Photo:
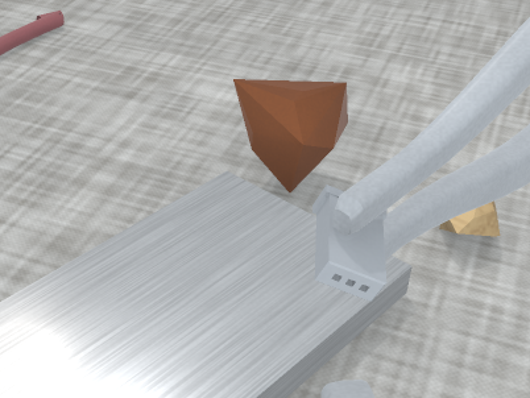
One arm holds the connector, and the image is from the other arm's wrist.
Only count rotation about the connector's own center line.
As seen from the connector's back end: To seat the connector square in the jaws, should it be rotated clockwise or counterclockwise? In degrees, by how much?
clockwise, 22 deg
